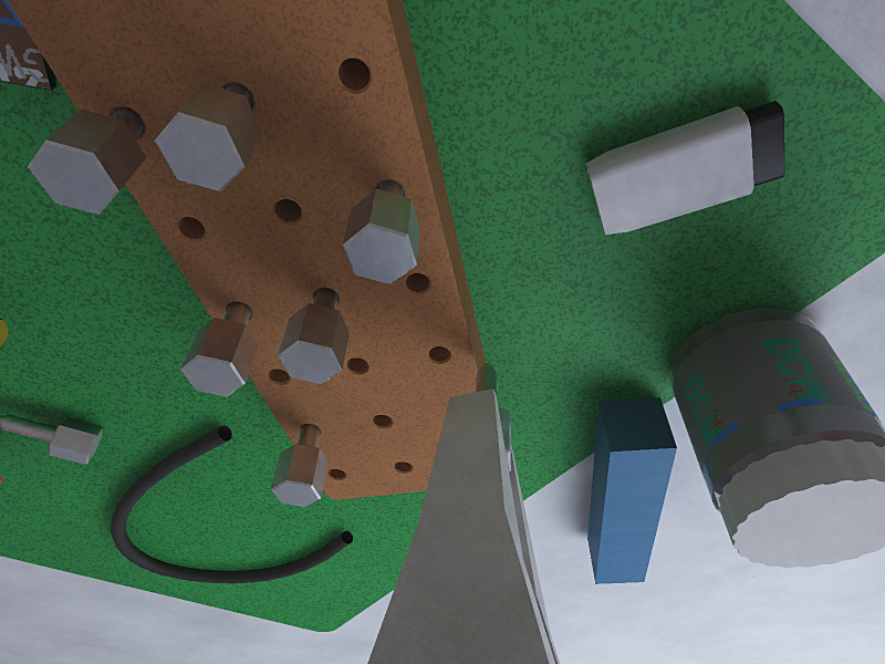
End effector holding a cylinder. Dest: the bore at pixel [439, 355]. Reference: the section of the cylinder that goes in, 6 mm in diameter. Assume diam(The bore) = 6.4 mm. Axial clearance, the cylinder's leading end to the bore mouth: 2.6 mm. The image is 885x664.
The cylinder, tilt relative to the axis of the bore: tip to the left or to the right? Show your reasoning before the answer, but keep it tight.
Tip at (487, 366)
10 mm back along its center line: (486, 390)
If it were straight, that would be at (488, 392)
The difference has a component of 2.5 px to the left
At about 3.53 px/mm, that's 2.5 / 3.53 = 0.7 mm
Its rear end leans asin(0.7 / 10) = 4° that way, so its tip points to the right
=> right

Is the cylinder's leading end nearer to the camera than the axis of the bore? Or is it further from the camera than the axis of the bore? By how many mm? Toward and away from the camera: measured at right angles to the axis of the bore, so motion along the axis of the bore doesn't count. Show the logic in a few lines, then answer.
Tip at (487, 366), bore at (439, 355)
Gap along the axis ≈ 2.6 mm
Pushed straight in, it lands at (487, 360)
Its miss has a component of 5.3 px further from the camera
Scale that way ≈ 2.33 px/mm
Offset = 5.3 / 2.33 = 2.3 mm
=> further, 2.3 mm

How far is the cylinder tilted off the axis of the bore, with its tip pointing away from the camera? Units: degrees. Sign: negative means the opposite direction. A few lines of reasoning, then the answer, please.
Tip at (487, 366)
10 mm back along its center line: (486, 390)
If it were straight, that would be at (488, 392)
The difference has a component of 1.8 px nearer to the camera
At about 2.32 px/mm, that's 1.8 / 2.32 = 0.8 mm
Its rear end leans asin(0.8 / 10) = 5° that way, so its tip points further from the camera
=> 5
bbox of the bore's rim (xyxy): [428, 347, 450, 362]
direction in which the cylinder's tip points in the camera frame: [0.08, -0.62, 0.78]
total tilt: 6°
